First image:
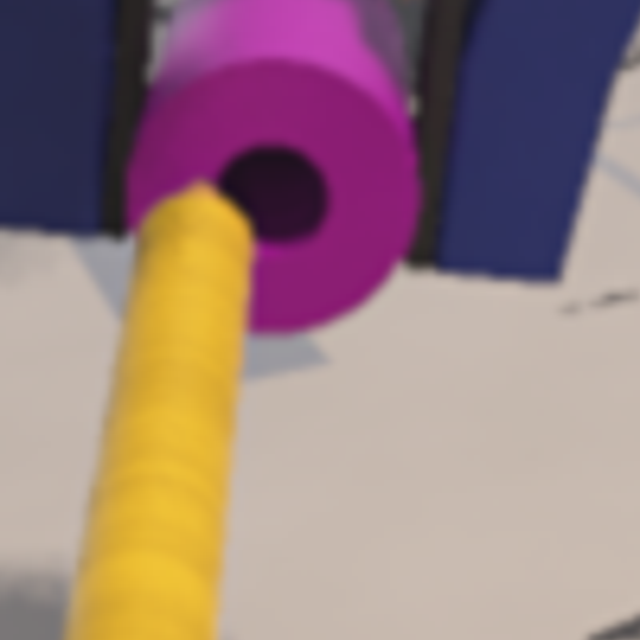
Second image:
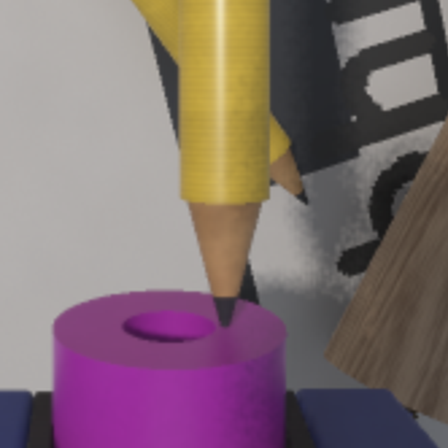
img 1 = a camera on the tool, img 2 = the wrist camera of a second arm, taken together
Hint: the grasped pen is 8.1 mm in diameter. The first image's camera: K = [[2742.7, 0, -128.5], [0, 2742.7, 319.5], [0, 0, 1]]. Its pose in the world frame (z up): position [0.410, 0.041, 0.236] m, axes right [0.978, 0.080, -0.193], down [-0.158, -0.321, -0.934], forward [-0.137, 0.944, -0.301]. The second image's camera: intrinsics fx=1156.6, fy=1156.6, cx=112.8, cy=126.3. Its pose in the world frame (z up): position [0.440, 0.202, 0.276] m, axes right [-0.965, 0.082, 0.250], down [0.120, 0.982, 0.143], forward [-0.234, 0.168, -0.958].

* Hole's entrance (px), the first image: (270, 199)
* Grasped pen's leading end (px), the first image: (202, 183)
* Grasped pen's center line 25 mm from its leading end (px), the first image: (182, 327)
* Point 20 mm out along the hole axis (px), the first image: (264, 280)
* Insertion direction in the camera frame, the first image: [0.16, -0.31, 0.94]
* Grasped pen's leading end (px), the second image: (225, 326)
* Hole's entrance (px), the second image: (168, 326)
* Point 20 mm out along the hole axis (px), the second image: (170, 111)
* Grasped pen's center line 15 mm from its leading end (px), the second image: (224, 162)
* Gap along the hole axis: 0.2 mm
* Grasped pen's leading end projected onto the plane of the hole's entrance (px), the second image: (225, 328)
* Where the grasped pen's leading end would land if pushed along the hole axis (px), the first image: (203, 182)

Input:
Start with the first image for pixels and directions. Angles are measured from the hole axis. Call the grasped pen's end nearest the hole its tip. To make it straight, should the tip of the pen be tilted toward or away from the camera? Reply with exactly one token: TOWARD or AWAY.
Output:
AWAY

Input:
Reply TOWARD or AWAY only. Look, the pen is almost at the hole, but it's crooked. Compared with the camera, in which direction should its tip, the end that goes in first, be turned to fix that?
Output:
AWAY

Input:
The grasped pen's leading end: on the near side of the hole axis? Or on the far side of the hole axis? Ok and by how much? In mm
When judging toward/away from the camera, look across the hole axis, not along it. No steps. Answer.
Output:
0.7 mm to the near side
